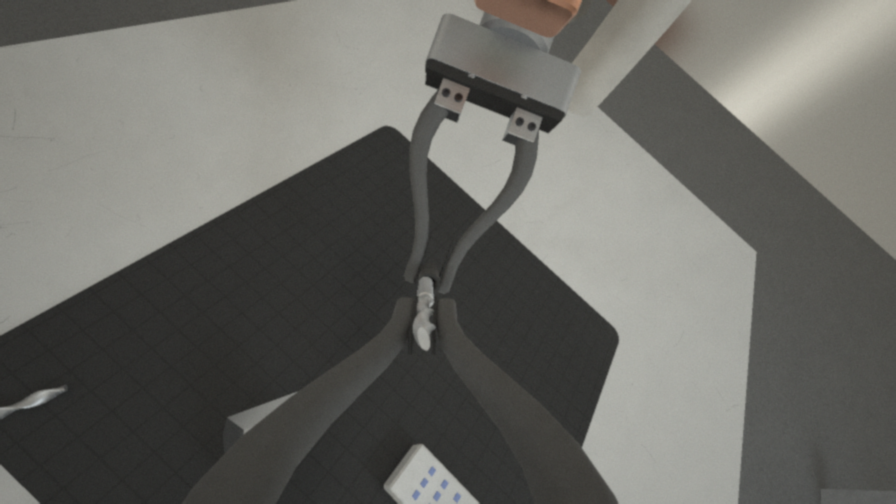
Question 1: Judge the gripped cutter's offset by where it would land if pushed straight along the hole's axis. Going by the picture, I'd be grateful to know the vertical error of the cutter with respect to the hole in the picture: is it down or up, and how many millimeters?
Up, 2 mm
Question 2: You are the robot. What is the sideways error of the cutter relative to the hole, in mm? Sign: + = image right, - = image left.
-2 mm
